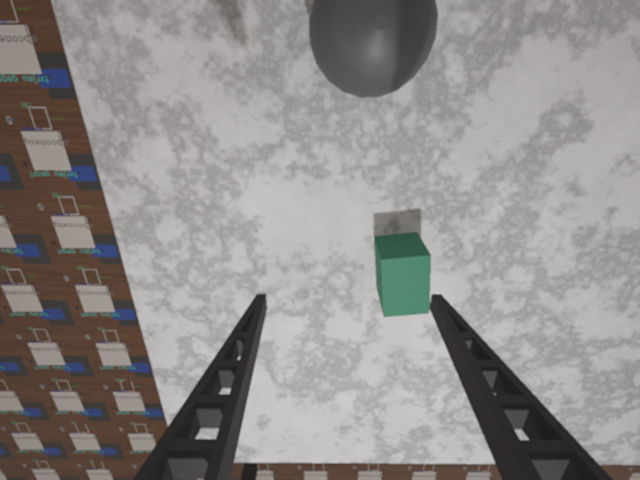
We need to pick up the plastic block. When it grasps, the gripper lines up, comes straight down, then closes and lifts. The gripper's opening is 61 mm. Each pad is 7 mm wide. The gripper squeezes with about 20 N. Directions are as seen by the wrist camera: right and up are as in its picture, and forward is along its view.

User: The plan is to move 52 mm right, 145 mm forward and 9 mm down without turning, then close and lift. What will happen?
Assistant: It's held firmly, and lifts cleanly.
